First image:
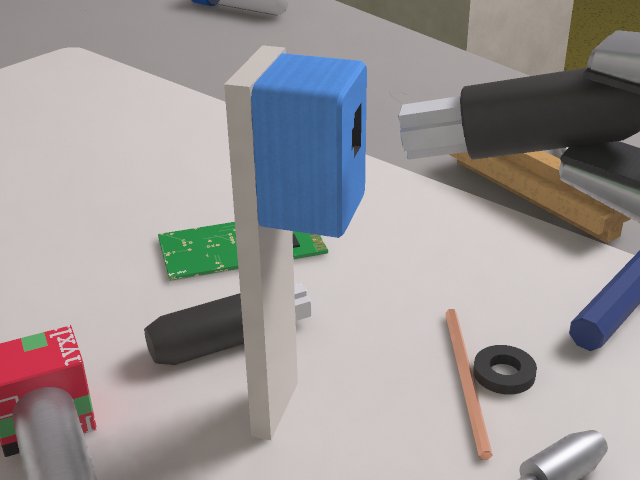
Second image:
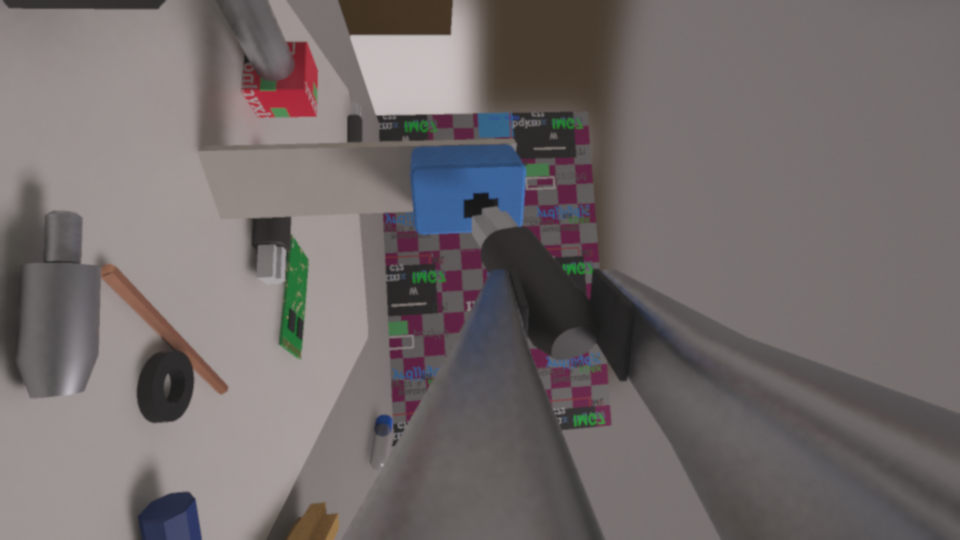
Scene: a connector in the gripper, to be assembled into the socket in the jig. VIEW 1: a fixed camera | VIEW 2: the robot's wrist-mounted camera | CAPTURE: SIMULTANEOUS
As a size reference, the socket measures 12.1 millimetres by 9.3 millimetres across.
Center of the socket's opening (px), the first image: (357, 130)
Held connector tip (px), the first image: (404, 132)
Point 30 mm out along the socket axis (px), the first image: (480, 144)
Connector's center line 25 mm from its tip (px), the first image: (509, 117)
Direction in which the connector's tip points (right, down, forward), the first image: [-0.95, 0.10, 0.30]
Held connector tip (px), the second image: (488, 222)
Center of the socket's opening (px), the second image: (480, 208)
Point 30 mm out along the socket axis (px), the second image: (493, 251)
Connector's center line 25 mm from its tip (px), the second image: (520, 266)
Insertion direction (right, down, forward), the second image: [-0.12, -0.54, 0.84]
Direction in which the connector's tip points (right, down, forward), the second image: [-0.34, -0.58, 0.74]
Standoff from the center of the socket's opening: 11.7 mm
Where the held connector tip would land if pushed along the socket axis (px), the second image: (484, 207)
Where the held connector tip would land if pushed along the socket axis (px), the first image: (357, 126)
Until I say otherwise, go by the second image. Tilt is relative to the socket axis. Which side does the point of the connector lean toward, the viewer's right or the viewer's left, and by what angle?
The viewer's left, 12°
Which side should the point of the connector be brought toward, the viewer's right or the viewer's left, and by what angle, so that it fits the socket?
The viewer's right, 12°
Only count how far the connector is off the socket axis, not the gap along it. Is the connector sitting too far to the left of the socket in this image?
No
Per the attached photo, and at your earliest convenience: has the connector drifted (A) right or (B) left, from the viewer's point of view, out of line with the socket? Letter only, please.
A
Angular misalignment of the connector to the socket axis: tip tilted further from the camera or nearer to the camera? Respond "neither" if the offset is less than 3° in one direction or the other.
Nearer
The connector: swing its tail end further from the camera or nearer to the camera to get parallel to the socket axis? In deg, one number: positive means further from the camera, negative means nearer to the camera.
-8
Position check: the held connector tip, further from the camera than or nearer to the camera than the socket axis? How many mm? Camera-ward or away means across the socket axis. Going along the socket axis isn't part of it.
0.0 mm
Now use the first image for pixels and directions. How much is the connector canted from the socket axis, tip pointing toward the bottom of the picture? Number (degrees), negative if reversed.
14
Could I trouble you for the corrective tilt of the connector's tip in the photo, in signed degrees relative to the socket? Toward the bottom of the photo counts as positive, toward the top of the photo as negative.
-14°
